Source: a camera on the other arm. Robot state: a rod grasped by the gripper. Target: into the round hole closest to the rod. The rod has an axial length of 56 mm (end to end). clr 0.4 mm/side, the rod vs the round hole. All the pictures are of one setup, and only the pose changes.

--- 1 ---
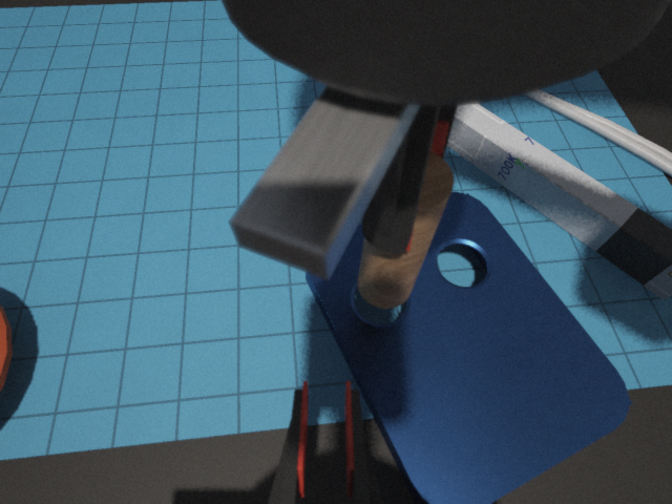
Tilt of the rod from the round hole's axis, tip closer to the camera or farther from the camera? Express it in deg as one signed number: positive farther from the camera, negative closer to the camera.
0
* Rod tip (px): (384, 283)
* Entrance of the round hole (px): (380, 298)
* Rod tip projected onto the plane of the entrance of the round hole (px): (380, 298)
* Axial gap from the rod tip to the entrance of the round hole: 12 mm

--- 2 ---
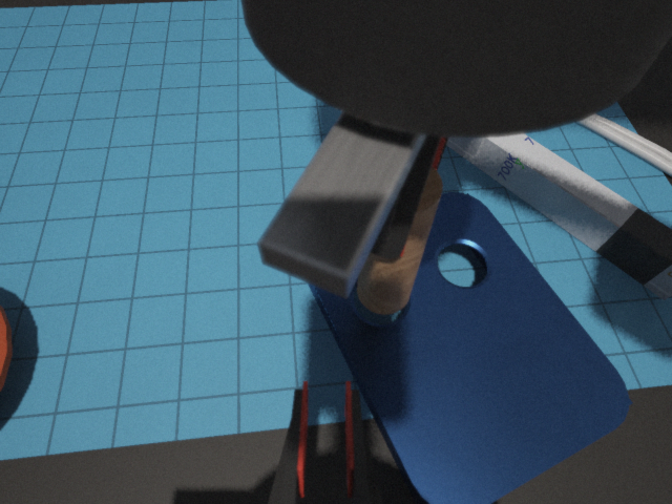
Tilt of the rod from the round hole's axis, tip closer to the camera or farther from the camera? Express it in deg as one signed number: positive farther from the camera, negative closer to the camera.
-2
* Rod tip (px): (383, 290)
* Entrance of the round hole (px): (380, 298)
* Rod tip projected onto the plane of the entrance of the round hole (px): (381, 298)
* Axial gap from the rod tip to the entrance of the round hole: 7 mm

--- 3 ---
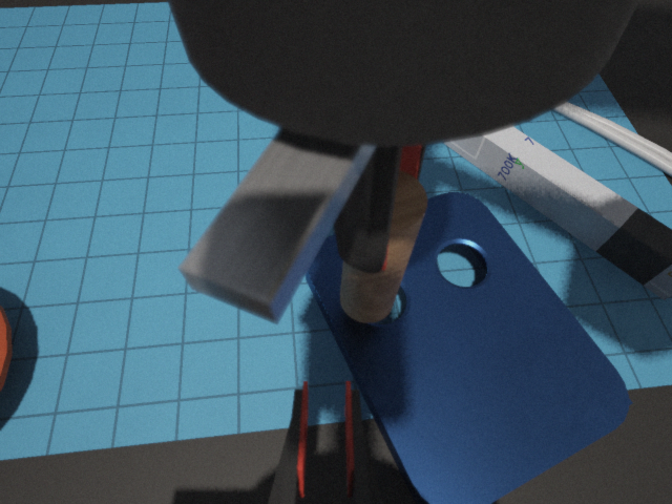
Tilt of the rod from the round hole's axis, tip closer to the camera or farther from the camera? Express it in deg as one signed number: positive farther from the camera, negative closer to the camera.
0
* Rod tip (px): (366, 297)
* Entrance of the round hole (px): (380, 298)
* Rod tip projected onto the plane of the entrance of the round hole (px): (364, 307)
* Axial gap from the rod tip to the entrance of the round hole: 9 mm

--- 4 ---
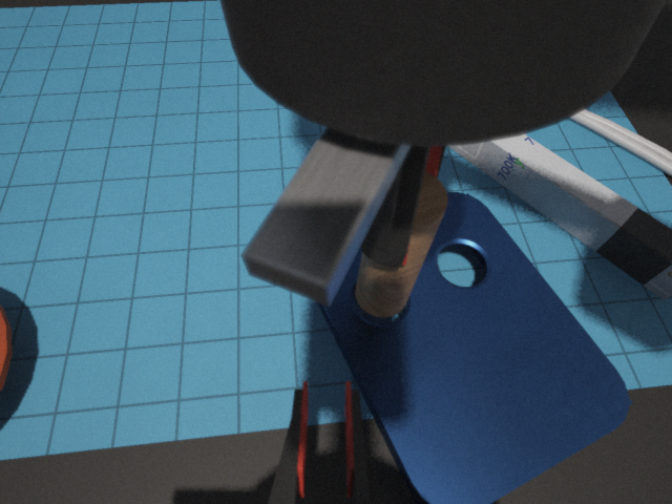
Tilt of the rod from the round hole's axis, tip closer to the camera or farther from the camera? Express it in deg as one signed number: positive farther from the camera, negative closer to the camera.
0
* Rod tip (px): (381, 293)
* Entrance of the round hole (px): (380, 298)
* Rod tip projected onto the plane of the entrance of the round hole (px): (379, 298)
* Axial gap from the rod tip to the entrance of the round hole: 5 mm

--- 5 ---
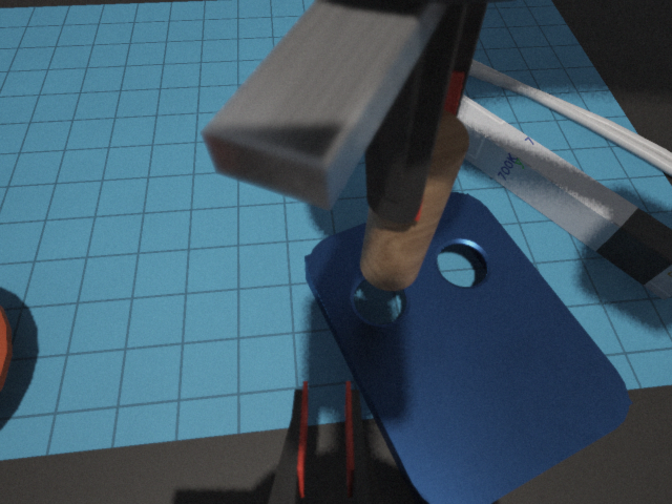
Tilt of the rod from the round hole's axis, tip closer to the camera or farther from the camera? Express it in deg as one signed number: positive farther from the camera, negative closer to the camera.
0
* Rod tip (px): (389, 264)
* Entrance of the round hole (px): (380, 298)
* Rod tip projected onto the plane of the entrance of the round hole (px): (380, 298)
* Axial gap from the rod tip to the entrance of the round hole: 25 mm

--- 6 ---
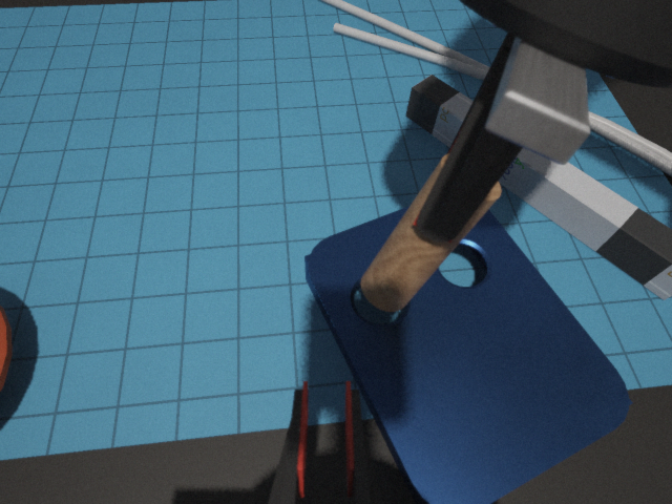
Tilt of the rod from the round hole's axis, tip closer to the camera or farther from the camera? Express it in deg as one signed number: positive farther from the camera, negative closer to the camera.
-15
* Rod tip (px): (384, 289)
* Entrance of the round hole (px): (380, 298)
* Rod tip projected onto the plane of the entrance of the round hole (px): (383, 293)
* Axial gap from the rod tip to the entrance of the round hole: 3 mm

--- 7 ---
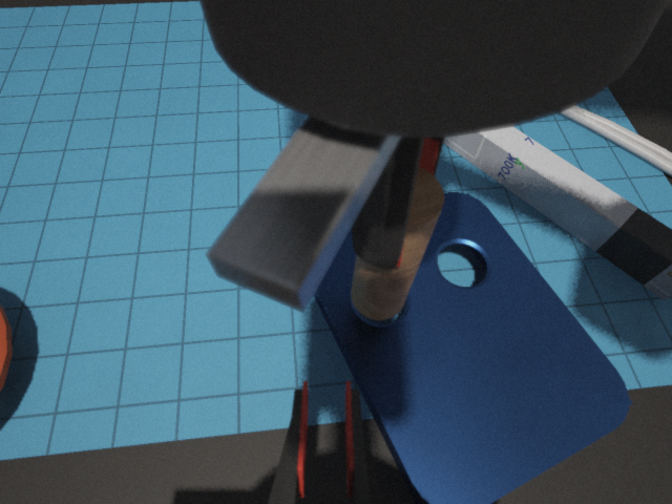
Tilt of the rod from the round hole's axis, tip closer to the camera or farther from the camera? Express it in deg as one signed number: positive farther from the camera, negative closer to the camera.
0
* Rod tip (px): (377, 294)
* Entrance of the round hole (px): (380, 298)
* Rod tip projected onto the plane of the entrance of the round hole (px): (375, 306)
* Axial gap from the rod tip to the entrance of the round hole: 9 mm

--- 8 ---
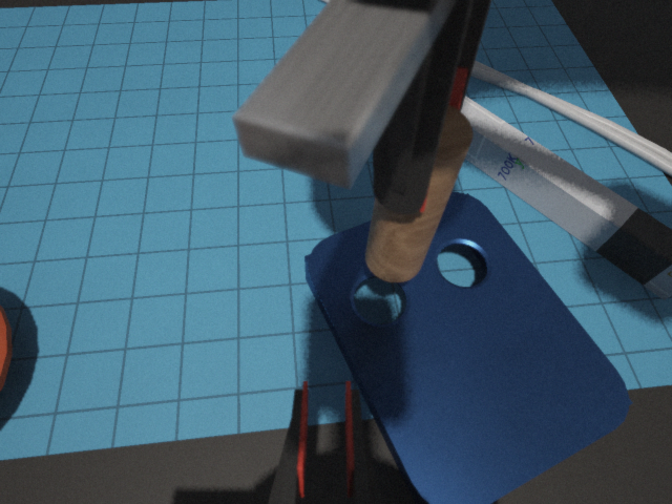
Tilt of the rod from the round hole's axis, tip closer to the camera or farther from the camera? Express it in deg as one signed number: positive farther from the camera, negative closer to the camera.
0
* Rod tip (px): (393, 257)
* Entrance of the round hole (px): (380, 298)
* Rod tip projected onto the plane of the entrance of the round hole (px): (384, 289)
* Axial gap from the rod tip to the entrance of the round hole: 23 mm
